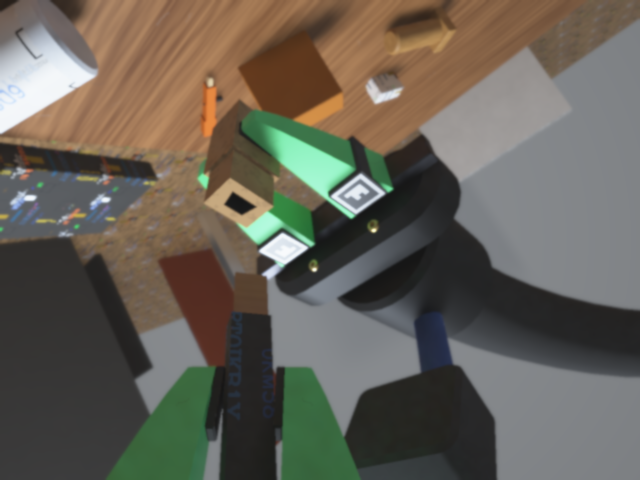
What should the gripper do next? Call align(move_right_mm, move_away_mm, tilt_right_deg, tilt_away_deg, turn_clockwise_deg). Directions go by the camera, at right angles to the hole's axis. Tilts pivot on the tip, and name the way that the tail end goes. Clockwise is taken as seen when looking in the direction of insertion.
align(-5.0, -0.8, -3, 2, 27)
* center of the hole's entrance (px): [238, 204]
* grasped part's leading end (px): [249, 279]
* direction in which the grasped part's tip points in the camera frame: [-0.11, -0.72, 0.68]
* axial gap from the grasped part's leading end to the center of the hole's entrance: 29.8 mm
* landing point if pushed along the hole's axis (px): [254, 208]
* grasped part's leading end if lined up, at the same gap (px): [231, 277]
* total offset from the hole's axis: 5.0 mm
